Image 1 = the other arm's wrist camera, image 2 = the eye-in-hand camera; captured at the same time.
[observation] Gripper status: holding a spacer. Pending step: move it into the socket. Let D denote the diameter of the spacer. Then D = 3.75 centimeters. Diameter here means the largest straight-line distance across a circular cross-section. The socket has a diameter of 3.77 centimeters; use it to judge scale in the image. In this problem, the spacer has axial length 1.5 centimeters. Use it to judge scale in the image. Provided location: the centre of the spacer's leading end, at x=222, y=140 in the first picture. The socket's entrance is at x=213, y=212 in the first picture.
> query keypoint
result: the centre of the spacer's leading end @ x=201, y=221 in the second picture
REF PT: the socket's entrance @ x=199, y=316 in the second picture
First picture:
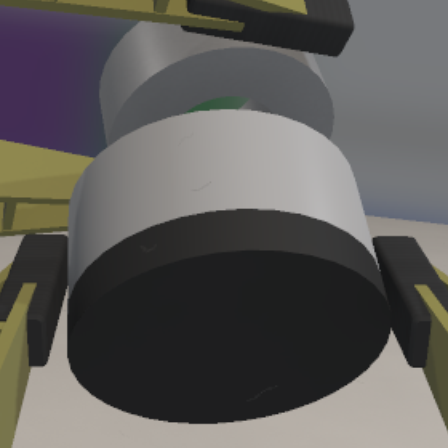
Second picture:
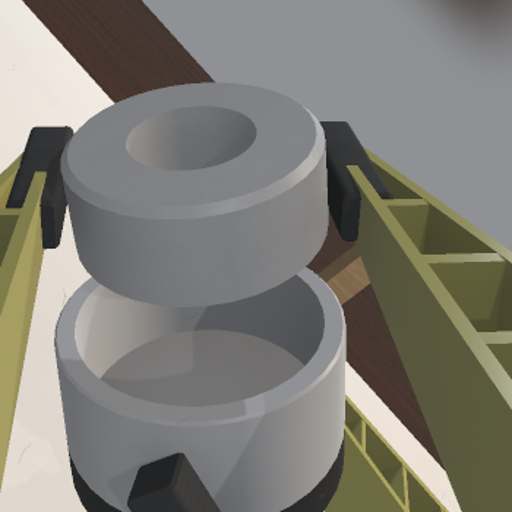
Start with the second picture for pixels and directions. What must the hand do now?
Swing the spacer's rear end 3° to the right and 5° away from the viewer, pivoting on its leading end. Shift the spacer 1.1 mm to the left and 2.8 mm toward the viewer. Then slide it straight in.
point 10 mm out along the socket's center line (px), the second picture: x=195, y=259
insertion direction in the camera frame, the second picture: [0.05, 0.94, 0.33]
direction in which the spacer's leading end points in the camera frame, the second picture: [0.10, 0.91, 0.41]
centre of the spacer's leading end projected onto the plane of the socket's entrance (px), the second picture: x=205, y=304
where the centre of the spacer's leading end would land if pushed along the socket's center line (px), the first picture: x=232, y=209
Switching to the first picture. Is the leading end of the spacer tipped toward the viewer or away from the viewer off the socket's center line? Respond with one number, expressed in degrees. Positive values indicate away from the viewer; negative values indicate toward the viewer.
-1
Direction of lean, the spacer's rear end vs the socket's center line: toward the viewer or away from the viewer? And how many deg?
away, 1°
